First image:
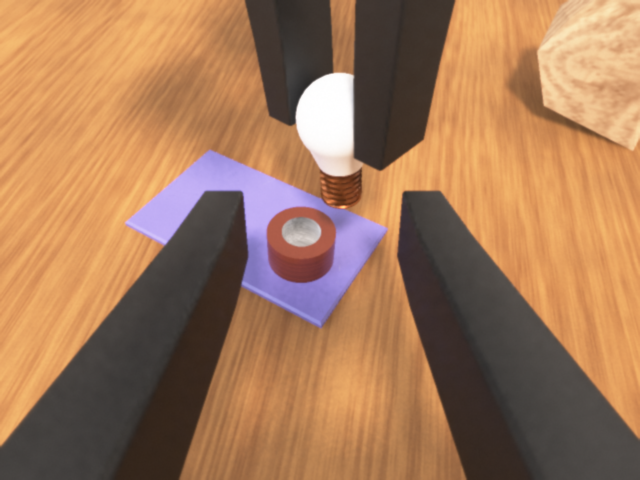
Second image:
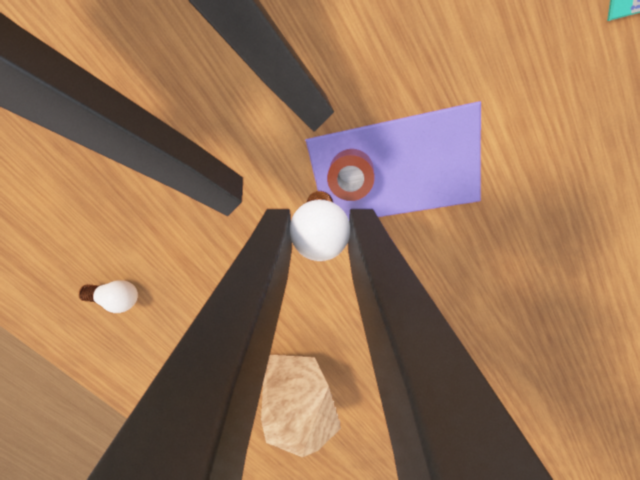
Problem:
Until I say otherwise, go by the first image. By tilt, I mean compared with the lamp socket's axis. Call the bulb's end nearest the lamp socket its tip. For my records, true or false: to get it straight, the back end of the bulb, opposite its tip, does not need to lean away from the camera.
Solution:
True

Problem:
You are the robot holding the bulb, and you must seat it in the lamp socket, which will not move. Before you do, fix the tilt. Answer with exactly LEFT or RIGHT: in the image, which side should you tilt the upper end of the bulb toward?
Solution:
RIGHT

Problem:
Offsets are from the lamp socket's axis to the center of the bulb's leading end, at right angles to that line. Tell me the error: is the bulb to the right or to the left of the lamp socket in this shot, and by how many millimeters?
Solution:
To the right, 11.7 millimeters

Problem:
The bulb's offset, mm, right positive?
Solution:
11.7 mm

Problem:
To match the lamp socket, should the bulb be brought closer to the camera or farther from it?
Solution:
Farther

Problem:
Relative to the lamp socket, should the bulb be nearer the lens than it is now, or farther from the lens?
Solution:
Farther

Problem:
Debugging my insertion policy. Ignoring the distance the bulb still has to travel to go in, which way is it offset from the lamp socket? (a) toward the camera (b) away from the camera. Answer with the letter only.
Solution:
a
